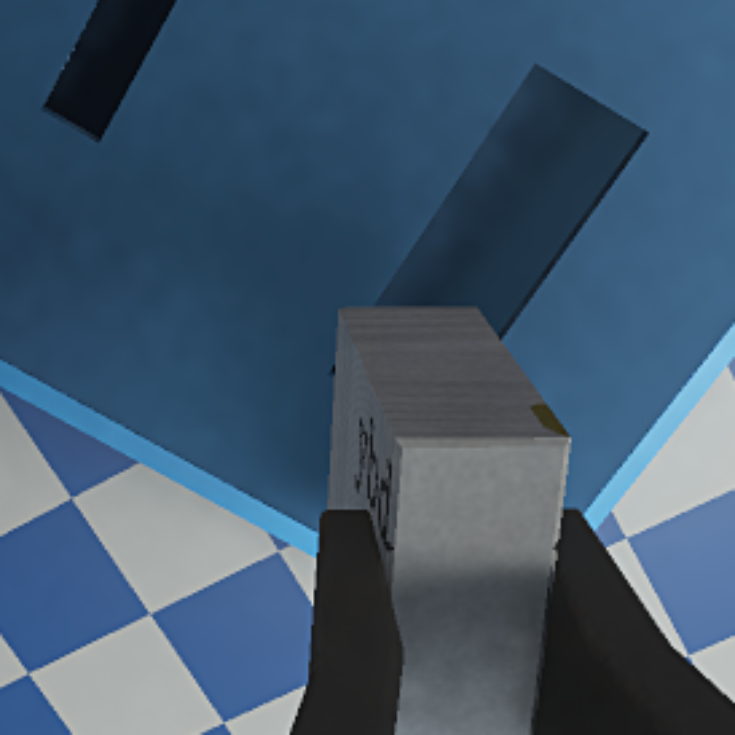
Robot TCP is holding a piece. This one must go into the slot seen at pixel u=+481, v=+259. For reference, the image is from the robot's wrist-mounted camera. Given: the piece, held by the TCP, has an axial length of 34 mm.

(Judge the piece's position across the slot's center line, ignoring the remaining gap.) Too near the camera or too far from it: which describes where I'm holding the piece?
Too far from it.
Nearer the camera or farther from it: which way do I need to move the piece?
Nearer the camera.
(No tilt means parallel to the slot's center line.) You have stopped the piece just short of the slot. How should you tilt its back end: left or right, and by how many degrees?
Left, 5°
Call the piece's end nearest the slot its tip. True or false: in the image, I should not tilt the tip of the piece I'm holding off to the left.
True
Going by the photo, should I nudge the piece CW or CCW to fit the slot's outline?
Nudge it 29° CW.
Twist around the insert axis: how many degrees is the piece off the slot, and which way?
29°, counterclockwise
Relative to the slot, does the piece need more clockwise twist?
Yes.
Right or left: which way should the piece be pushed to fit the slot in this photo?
It should be pushed to the right.
